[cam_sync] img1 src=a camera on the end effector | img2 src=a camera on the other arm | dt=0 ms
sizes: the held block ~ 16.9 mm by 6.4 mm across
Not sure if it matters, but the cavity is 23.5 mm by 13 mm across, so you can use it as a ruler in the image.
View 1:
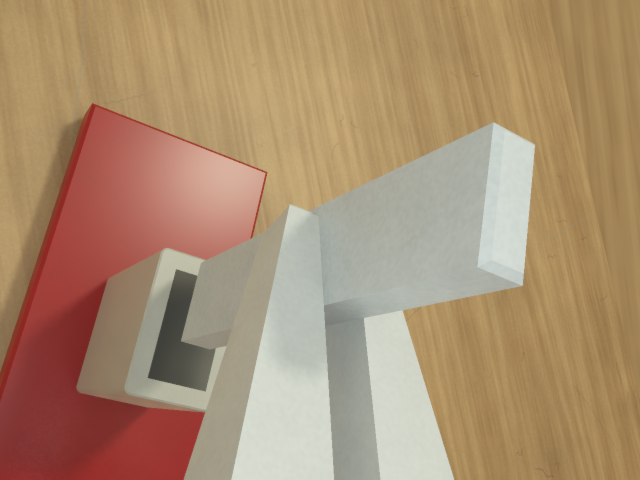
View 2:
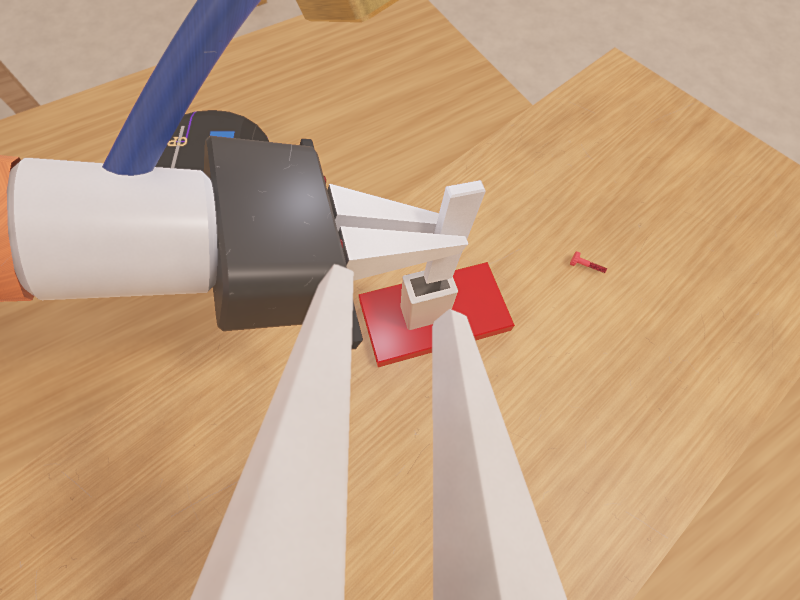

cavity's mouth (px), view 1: (190,330)
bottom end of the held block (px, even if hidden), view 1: (203,306)
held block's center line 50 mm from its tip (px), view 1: (328,263)
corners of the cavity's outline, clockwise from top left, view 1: (176,269), (230,285), (205,391), (147,378)
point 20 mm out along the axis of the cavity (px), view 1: (226,323)
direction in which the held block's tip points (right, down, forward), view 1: [-0.51, 0.21, 0.83]
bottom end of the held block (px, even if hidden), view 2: (437,277)
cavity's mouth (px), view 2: (430,283)
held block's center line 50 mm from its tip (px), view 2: (451,233)
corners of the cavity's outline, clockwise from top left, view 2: (409,279), (444,270), (450,288), (415,297)
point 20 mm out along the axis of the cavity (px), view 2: (433,268)
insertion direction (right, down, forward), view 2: [-0.02, 0.41, 0.91]
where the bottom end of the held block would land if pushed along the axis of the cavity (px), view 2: (436,281)
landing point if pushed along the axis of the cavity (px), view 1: (193,308)

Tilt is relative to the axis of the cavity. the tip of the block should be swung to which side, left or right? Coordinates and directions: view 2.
right

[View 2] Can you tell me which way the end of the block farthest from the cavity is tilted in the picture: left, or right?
Right

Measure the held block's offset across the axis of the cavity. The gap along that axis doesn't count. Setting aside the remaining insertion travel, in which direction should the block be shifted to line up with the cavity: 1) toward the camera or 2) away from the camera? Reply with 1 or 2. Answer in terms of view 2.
1

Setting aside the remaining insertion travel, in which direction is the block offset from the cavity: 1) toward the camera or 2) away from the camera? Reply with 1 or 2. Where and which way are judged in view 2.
2

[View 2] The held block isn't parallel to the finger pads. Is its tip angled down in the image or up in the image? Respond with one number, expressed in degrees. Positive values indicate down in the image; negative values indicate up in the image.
-1

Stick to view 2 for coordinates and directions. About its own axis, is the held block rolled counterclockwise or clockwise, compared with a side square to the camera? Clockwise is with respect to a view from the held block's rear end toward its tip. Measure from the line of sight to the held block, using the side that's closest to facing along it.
counterclockwise

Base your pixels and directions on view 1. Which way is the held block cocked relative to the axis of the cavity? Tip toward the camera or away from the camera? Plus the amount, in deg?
toward, 2°

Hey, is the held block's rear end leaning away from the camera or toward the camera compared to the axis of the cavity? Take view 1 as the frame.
away
